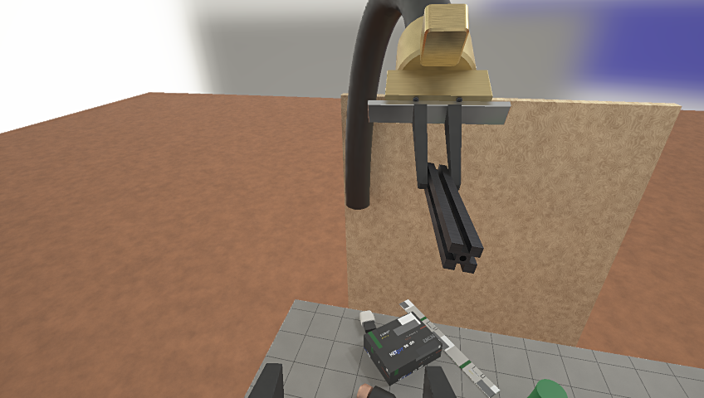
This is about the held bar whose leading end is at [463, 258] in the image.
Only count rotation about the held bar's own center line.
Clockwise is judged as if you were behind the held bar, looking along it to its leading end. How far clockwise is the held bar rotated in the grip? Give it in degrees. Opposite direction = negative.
-10
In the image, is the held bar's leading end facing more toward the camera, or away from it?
Toward
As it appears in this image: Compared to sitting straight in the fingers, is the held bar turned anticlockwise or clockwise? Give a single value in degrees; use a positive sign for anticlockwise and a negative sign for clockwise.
-10
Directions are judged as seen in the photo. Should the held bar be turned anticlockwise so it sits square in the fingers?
Yes
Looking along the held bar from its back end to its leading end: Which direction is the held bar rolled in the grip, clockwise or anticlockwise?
Anticlockwise
